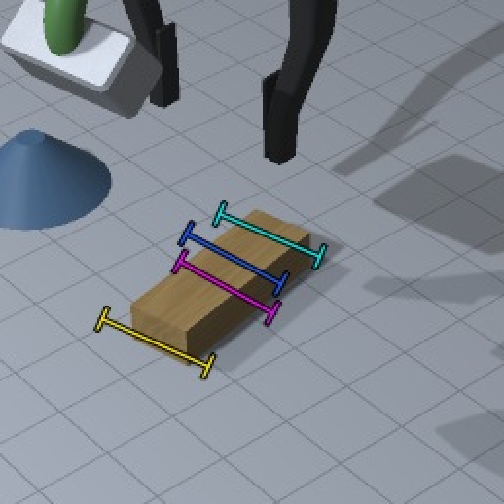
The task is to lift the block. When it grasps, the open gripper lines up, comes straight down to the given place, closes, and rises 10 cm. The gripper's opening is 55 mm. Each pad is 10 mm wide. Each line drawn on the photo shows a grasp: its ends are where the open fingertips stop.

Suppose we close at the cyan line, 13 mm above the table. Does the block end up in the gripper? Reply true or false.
true
